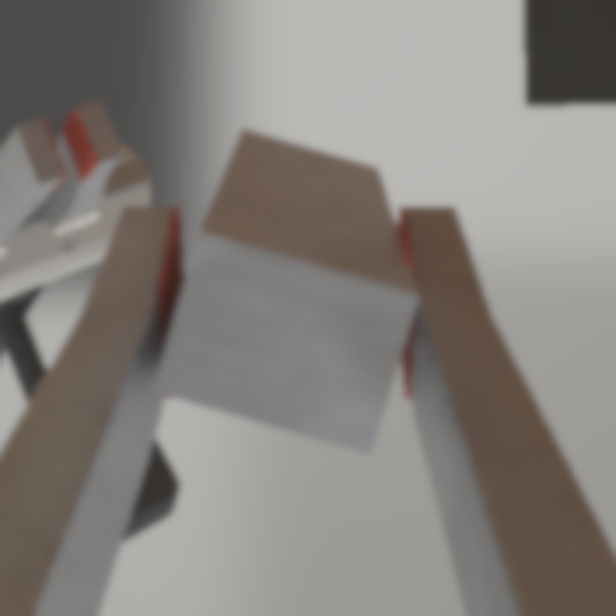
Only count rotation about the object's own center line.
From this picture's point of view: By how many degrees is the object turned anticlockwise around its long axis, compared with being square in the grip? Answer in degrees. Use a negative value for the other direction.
-16
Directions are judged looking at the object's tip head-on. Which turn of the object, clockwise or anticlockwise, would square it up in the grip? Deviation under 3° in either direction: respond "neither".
Clockwise
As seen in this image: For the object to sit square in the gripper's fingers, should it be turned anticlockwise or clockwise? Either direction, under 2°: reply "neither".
Anticlockwise
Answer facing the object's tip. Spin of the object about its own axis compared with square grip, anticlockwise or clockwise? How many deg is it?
16° anticlockwise
